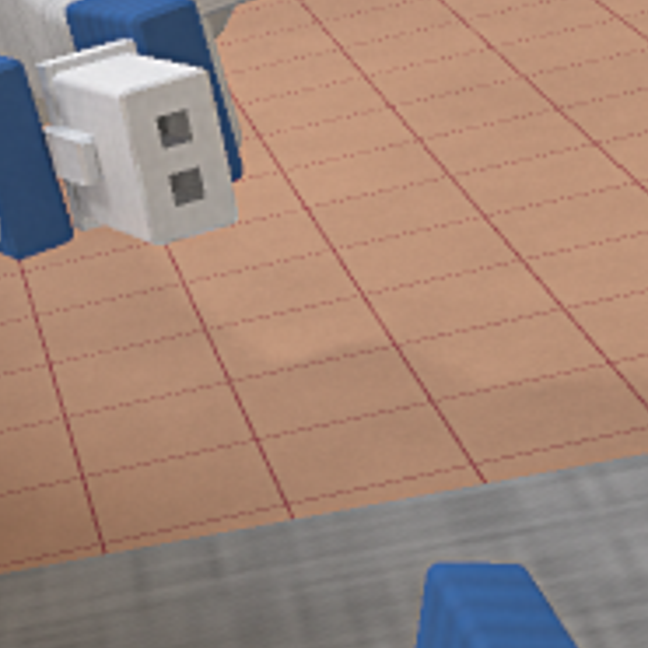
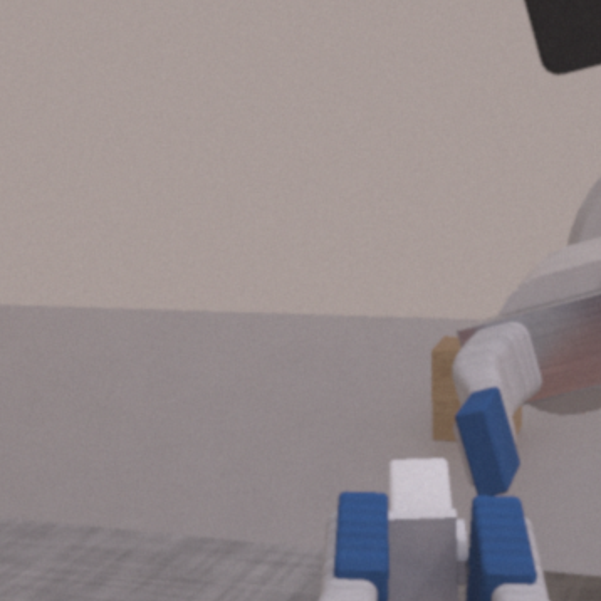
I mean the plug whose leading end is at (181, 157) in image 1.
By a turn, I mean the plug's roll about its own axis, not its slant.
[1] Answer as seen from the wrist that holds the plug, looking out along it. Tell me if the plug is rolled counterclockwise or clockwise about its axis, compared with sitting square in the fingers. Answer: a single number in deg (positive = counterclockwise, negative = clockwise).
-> +4
